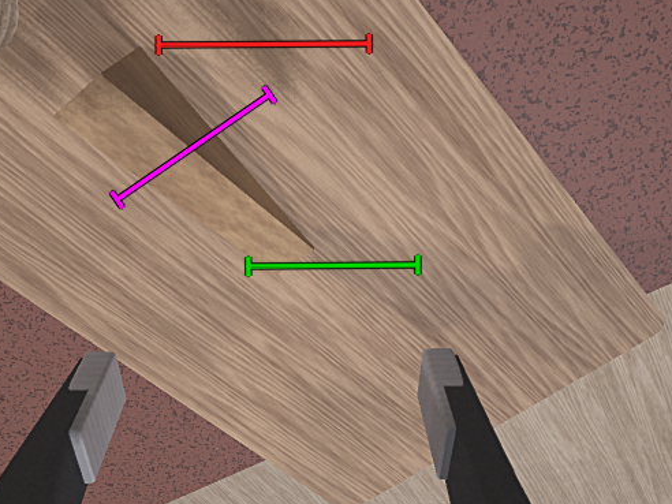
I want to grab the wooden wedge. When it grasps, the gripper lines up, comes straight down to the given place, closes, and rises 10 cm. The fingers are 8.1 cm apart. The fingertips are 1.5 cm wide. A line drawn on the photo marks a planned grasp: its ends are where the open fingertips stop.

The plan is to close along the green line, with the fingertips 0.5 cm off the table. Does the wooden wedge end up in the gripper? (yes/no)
no
